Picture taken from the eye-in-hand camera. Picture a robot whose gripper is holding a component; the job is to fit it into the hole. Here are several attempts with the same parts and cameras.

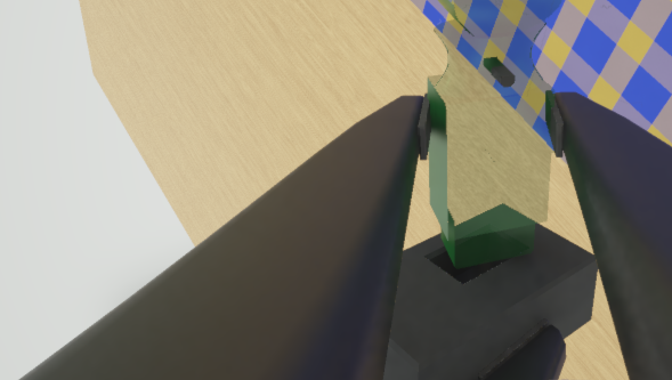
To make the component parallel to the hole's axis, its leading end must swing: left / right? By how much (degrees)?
Left, 1°
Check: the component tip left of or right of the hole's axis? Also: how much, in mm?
Right, 1.7 mm
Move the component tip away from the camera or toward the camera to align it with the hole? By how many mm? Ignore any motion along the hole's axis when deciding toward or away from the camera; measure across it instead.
Toward, 0.4 mm
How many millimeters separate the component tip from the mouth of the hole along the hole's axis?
0.9 mm

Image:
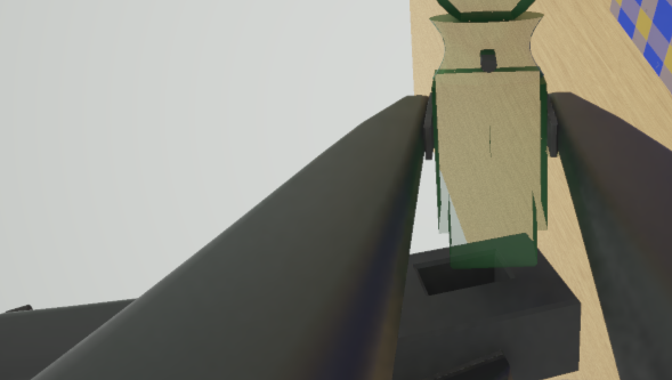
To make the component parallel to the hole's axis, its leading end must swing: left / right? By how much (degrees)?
Left, 1°
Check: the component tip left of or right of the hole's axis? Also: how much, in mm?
Right, 5.8 mm
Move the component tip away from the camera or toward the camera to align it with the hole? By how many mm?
Away, 3.3 mm
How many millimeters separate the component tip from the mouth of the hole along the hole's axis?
5.4 mm

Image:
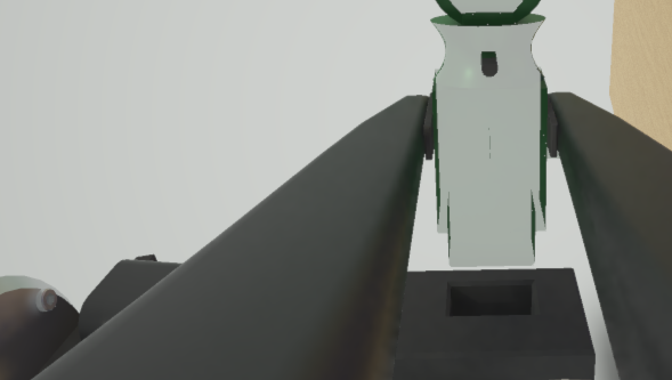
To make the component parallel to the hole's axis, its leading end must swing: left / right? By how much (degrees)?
0°
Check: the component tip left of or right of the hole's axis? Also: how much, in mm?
0.0 mm
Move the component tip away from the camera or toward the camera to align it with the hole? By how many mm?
0.0 mm
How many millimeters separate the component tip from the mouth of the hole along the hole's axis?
10.0 mm

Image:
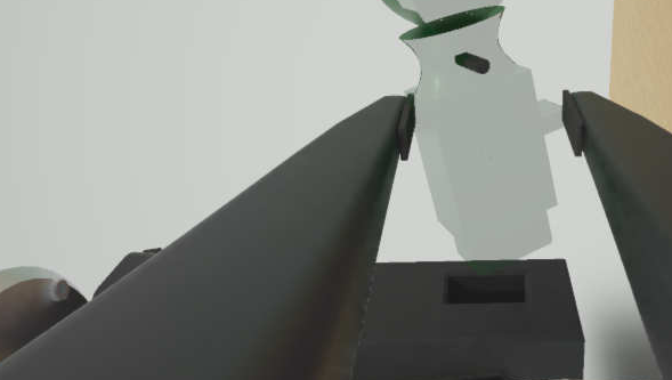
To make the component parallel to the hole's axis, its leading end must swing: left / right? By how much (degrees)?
Left, 11°
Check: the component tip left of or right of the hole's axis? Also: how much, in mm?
Right, 3.8 mm
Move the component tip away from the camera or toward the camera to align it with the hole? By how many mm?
Away, 5.3 mm
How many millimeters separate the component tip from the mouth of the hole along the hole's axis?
11.9 mm

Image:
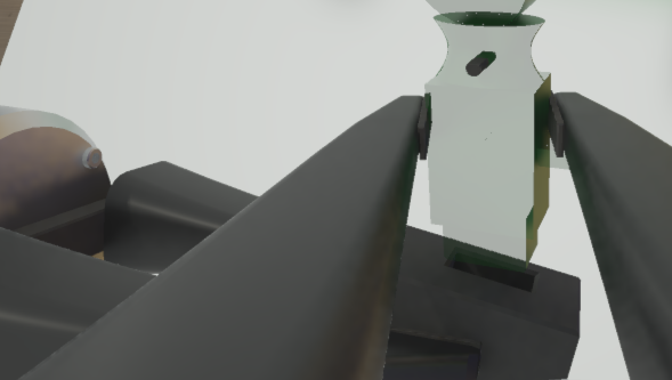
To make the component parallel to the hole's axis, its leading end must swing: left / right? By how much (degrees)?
Left, 14°
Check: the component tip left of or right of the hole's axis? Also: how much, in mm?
Left, 1.1 mm
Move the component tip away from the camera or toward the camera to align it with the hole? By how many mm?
Away, 1.6 mm
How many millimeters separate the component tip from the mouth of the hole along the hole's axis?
3.6 mm

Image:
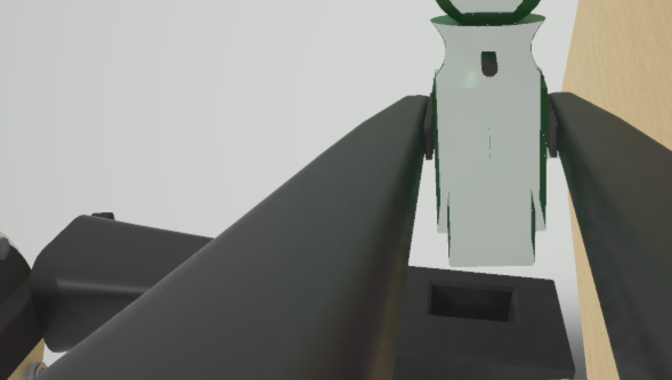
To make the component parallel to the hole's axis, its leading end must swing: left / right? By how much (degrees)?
Left, 9°
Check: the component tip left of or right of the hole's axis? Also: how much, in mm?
Right, 1.9 mm
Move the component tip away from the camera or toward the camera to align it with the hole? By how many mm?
Toward, 1.5 mm
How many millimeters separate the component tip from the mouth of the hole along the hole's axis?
10.2 mm
